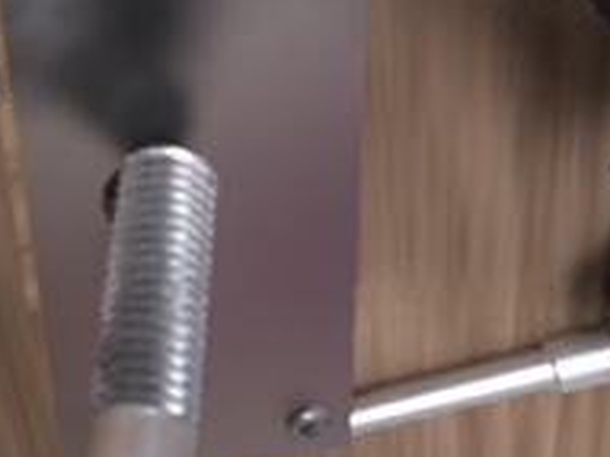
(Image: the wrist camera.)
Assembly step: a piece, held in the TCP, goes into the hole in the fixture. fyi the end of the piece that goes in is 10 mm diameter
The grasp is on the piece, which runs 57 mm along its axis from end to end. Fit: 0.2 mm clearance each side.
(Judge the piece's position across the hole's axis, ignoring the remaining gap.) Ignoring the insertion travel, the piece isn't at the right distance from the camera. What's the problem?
It's too close to the camera.

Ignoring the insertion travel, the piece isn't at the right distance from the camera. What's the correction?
Move it farther from the camera.

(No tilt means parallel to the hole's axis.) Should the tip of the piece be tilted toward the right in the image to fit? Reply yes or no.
no

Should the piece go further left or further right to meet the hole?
left

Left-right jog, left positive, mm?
2 mm

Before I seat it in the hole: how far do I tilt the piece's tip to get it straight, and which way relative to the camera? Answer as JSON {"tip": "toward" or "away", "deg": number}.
{"tip": "away", "deg": 14}
